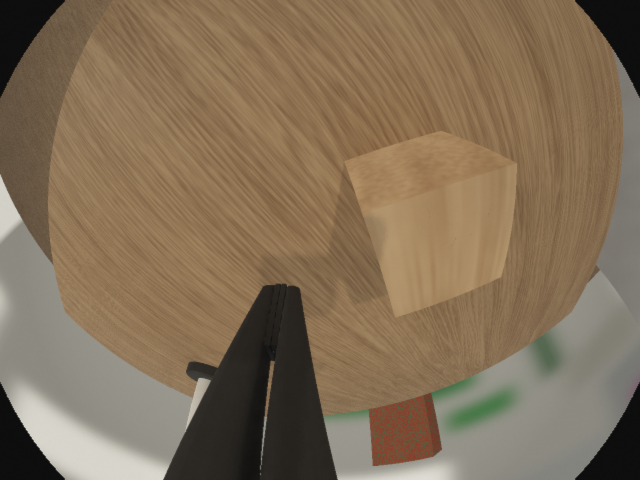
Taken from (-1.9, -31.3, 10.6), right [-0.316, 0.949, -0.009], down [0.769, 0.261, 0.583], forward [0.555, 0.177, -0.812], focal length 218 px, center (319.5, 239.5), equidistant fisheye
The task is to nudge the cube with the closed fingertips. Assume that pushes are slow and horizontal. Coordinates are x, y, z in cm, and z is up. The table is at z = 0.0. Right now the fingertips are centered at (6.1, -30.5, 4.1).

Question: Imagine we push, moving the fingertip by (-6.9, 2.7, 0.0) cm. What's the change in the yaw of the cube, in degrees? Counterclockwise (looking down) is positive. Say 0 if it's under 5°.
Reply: -41
